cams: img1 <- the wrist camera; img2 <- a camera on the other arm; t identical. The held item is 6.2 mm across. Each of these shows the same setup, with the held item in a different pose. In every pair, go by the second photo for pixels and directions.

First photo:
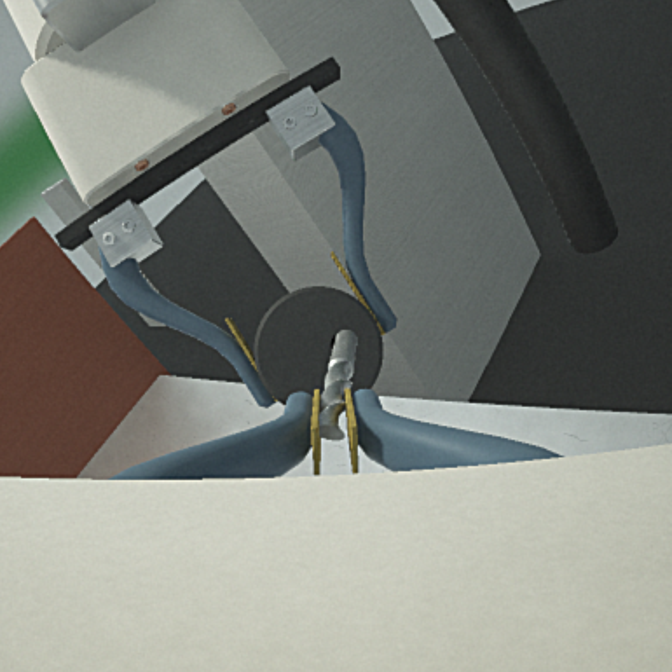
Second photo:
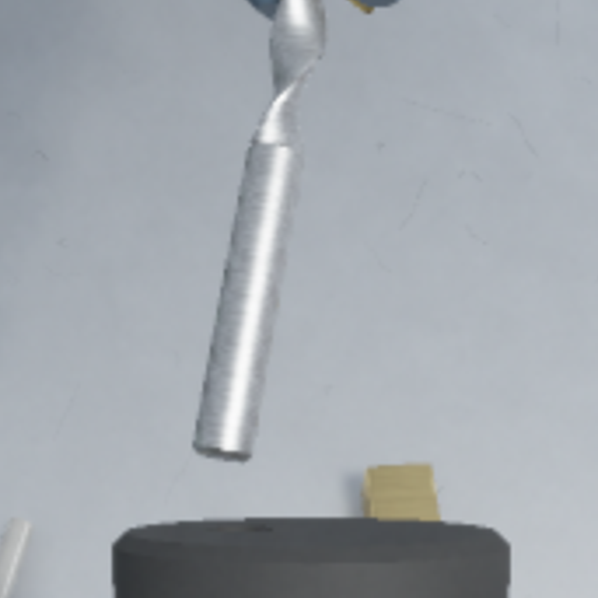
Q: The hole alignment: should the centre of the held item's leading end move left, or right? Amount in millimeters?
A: 1.9 mm right
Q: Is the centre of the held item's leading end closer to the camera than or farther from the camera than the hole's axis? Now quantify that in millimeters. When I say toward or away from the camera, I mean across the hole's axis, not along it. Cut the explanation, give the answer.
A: 0.5 mm closer
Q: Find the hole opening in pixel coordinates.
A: (240, 528)
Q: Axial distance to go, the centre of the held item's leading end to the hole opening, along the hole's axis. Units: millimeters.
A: 7.2 mm

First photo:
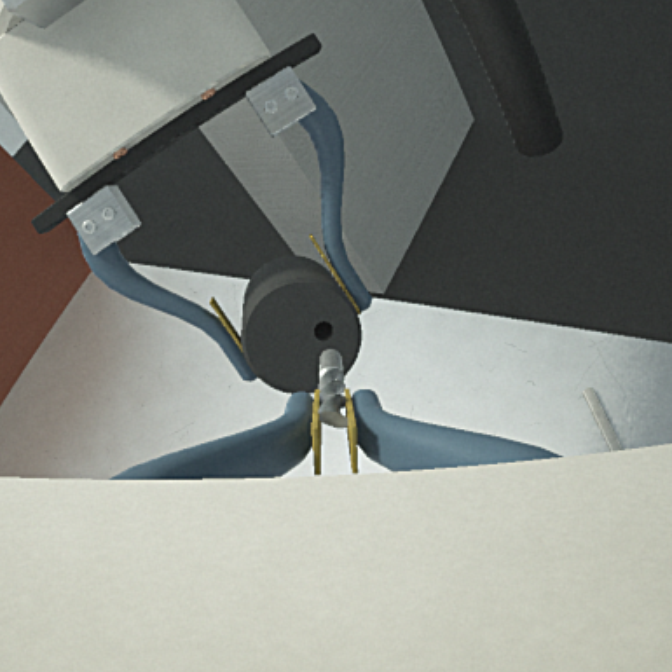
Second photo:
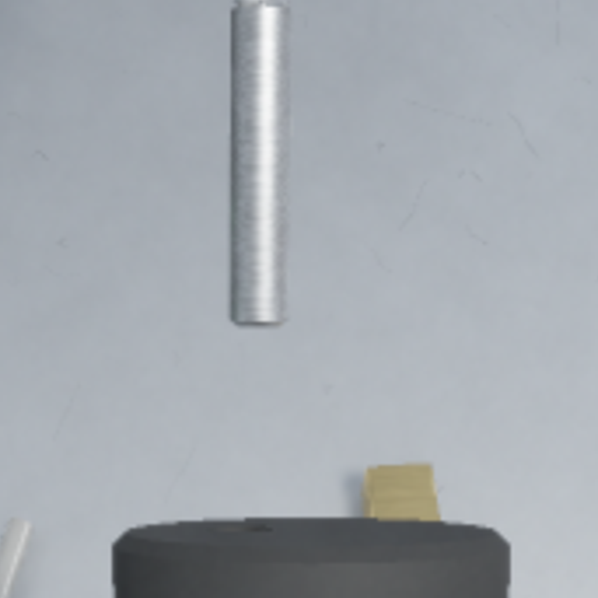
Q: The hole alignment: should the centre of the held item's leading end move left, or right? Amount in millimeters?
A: 1.9 mm left
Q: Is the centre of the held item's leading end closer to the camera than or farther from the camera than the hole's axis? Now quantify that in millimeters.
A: 2.3 mm farther
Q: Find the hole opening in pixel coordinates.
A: (240, 528)
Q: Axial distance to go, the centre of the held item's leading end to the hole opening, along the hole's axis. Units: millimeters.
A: 20.7 mm

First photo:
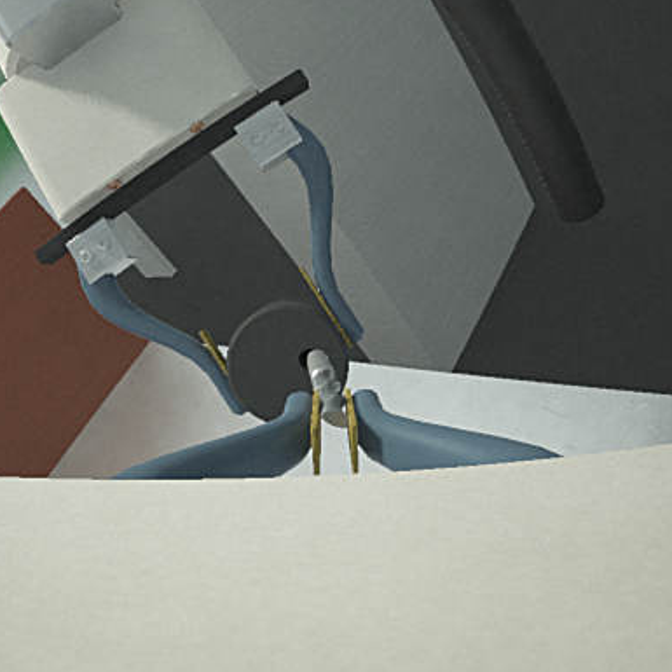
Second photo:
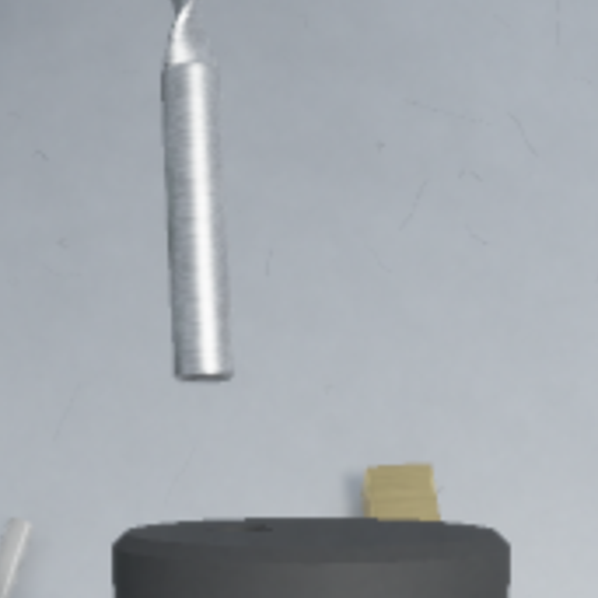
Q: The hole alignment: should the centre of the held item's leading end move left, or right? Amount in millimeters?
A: 3.5 mm right
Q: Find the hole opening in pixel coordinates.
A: (240, 528)
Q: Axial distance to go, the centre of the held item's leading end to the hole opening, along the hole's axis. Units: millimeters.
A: 14.9 mm
